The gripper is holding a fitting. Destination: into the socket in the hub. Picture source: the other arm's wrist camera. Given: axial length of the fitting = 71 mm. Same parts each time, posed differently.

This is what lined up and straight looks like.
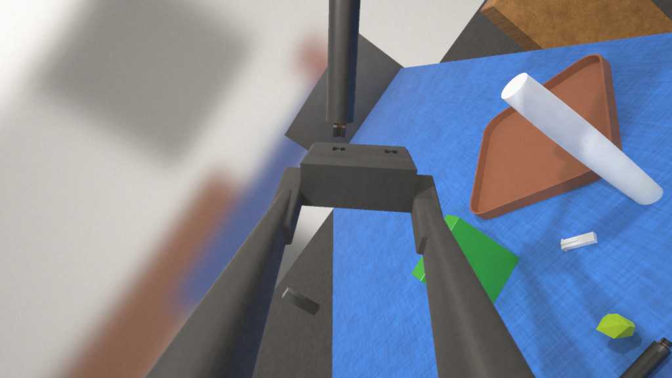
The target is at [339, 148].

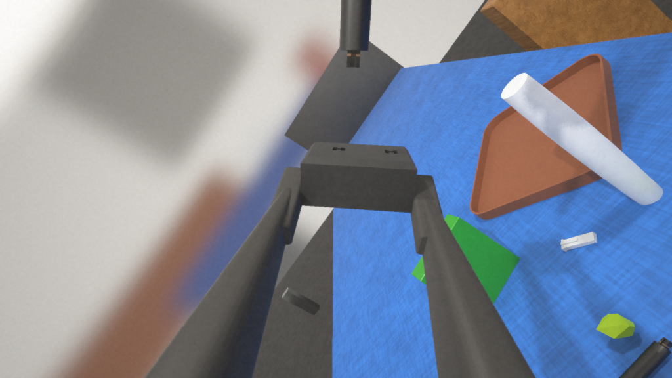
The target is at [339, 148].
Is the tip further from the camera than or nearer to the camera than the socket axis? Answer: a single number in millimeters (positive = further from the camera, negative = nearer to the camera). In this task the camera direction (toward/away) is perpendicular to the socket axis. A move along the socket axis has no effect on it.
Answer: 3.2
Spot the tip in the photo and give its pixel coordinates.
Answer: [353, 67]

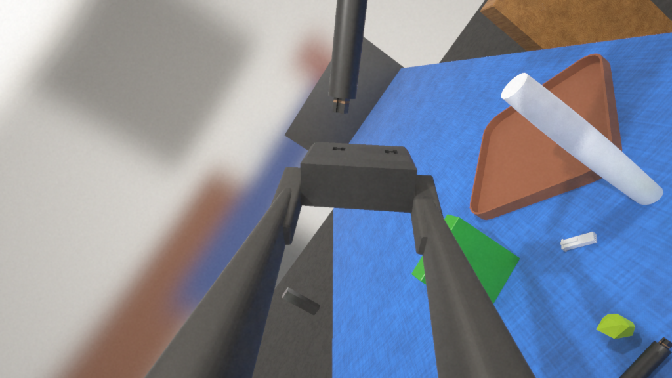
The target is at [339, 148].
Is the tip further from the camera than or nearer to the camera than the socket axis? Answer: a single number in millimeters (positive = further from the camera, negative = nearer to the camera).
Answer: 1.9
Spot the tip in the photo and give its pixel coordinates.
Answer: [340, 112]

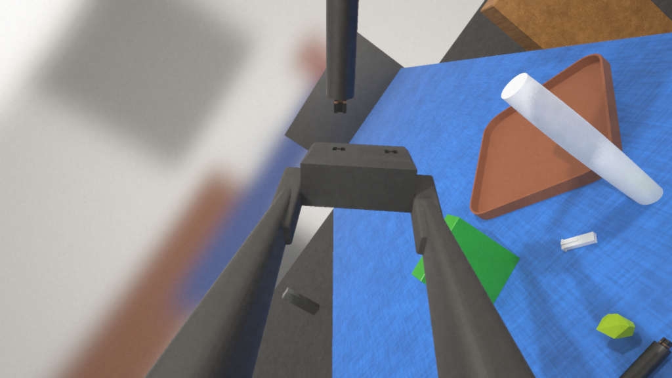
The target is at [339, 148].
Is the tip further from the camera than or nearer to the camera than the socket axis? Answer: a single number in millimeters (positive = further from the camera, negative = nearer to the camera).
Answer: 1.8
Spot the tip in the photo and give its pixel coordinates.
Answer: [339, 111]

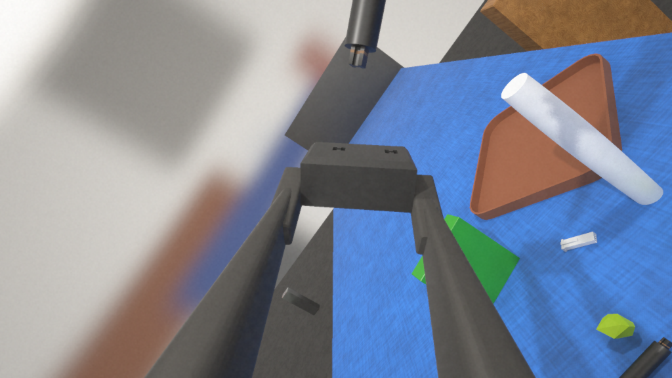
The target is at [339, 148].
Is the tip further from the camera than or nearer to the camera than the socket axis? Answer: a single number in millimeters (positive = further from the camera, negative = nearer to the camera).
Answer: -7.9
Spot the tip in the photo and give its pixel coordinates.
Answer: [356, 66]

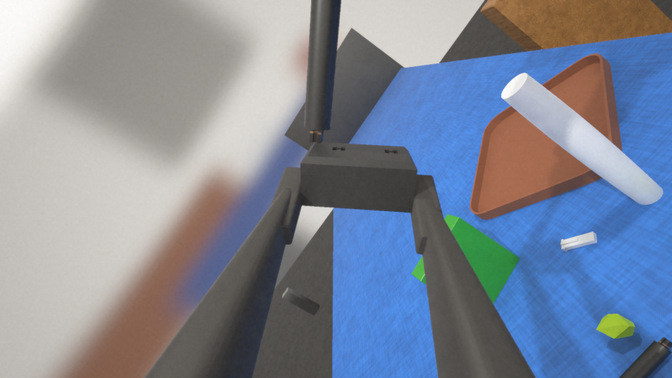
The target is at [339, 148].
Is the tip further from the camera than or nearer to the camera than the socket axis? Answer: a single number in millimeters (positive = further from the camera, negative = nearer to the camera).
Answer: 5.2
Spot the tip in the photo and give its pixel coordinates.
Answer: [316, 141]

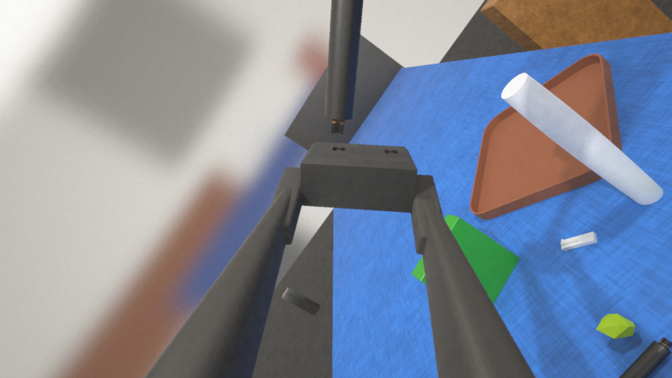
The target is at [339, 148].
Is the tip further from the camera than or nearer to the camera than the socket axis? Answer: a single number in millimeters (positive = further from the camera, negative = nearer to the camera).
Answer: -0.8
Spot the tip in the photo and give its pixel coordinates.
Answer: [337, 132]
